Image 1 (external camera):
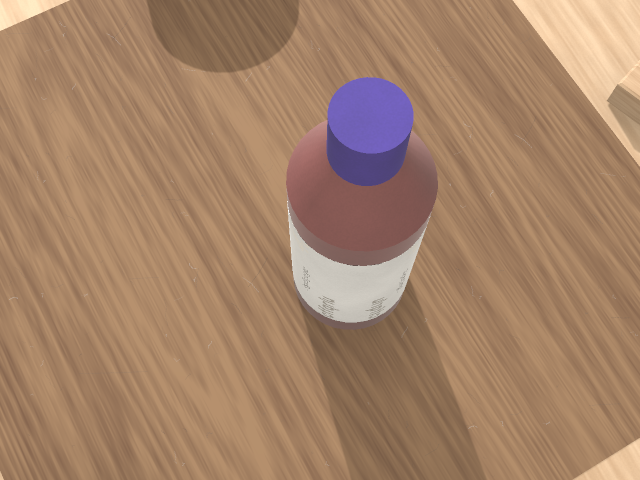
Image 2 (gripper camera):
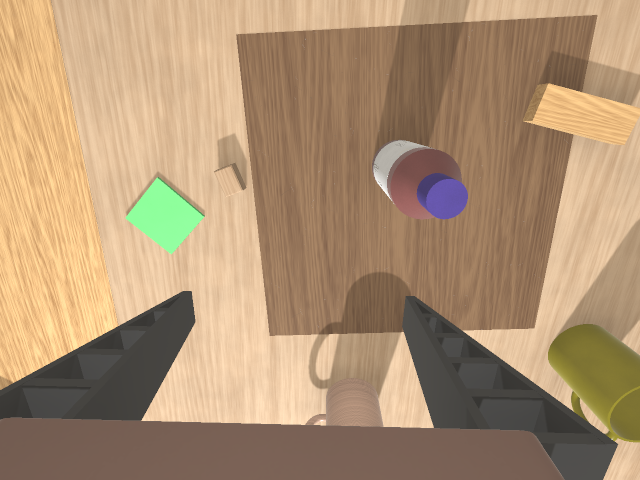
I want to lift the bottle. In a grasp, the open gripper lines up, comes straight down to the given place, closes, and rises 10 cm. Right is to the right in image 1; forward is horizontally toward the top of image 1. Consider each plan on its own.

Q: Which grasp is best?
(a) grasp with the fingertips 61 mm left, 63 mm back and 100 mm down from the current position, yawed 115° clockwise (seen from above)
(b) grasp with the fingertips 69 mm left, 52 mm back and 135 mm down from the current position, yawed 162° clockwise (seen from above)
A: (b)

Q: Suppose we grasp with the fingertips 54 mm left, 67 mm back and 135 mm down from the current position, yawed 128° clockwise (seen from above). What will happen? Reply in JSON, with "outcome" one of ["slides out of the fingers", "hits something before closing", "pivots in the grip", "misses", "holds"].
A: {"outcome": "slides out of the fingers"}

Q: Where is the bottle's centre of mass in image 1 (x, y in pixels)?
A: (356, 225)

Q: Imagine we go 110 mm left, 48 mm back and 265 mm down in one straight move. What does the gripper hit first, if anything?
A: The bottle

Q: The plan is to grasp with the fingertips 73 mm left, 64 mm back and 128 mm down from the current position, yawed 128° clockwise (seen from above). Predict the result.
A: It's held firmly, and lifts cleanly.

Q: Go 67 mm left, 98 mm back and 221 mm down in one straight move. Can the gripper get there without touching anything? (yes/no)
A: no
